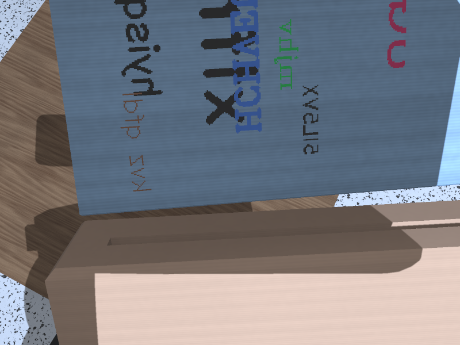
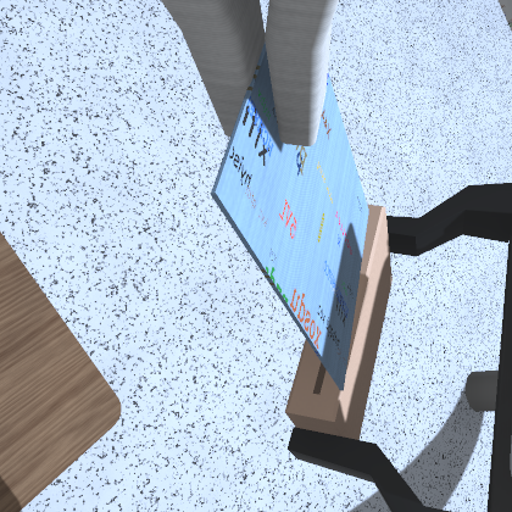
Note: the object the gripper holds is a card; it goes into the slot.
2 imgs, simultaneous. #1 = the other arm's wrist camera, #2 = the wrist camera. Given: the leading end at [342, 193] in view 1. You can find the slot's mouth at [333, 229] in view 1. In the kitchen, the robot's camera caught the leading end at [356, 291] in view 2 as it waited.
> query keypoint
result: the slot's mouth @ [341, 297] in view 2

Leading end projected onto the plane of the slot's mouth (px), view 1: [340, 251]

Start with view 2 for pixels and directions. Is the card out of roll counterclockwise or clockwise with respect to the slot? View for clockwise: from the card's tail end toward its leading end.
Counterclockwise

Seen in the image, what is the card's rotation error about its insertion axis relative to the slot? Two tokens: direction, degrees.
anticlockwise 6

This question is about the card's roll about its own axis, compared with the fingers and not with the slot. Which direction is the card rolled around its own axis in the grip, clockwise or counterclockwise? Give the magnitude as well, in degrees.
0°

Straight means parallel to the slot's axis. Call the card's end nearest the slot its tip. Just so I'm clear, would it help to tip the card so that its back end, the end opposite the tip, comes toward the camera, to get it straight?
Yes

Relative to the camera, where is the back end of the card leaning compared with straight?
Away from the camera

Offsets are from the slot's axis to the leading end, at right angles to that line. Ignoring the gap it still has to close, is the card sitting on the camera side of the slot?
Yes
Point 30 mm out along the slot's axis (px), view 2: [327, 247]
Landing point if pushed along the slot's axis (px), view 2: [358, 302]
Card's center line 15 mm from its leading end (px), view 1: [344, 46]
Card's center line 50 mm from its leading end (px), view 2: [313, 187]
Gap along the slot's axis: 7.1 mm

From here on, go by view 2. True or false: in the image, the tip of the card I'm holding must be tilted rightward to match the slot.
False

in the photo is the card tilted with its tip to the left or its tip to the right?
right

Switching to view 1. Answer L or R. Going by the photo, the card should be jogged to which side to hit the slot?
L

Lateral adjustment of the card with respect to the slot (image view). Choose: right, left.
Left
